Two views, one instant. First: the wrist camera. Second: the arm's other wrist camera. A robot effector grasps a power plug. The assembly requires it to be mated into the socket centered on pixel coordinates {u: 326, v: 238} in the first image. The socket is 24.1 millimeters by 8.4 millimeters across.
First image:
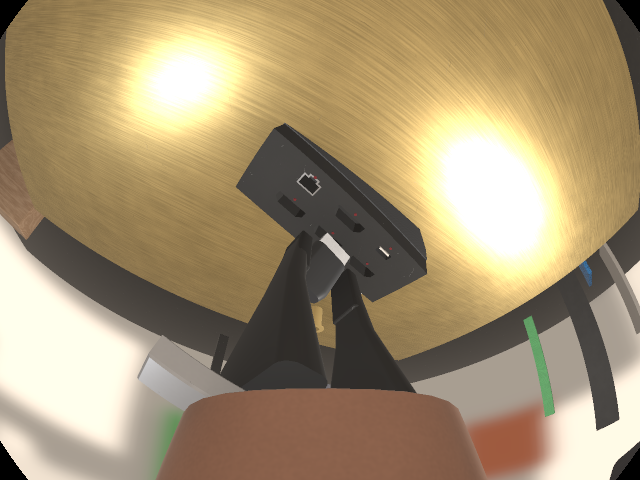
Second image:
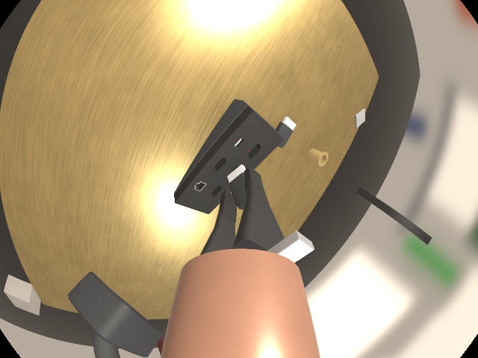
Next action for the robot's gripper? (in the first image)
Swing the power plug's tail end 12 degrees right and 5 degrees closer to the camera, pivoting on its tip. Move the power plug 8.4 mm left. Then push it straight in.
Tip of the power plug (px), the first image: (335, 246)
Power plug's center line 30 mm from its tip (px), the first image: (314, 274)
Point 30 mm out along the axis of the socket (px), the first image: (314, 265)
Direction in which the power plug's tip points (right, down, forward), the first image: [0.48, -0.55, 0.69]
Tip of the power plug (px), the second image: (236, 171)
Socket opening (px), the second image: (232, 173)
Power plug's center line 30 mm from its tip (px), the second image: (244, 192)
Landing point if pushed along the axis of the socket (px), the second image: (235, 168)
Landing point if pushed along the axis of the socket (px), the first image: (337, 242)
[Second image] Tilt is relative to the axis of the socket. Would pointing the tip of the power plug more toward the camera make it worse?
Yes
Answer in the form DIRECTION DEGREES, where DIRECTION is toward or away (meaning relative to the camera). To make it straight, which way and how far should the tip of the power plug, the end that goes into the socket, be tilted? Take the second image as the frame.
away 13
